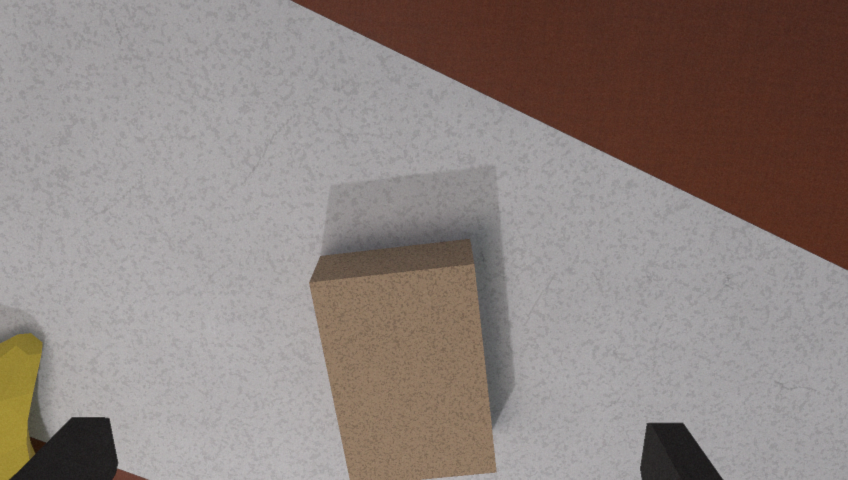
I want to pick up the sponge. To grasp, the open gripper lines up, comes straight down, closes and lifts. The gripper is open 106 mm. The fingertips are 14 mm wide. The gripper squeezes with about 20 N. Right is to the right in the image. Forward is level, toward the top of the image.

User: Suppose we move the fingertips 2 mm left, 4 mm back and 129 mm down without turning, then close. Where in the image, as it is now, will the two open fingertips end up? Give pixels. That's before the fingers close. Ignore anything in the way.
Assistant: (261, 235) and (534, 237)

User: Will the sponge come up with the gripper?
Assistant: No.

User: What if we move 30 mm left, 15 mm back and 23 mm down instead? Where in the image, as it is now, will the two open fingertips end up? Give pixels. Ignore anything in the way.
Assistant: (41, 430) and (480, 435)

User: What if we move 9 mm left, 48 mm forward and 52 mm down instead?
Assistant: (141, 150) and (566, 152)

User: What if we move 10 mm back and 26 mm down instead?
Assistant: (169, 406) and (605, 411)

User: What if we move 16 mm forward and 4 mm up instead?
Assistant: (88, 384) and (660, 389)

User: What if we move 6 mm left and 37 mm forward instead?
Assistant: (47, 271) and (635, 276)
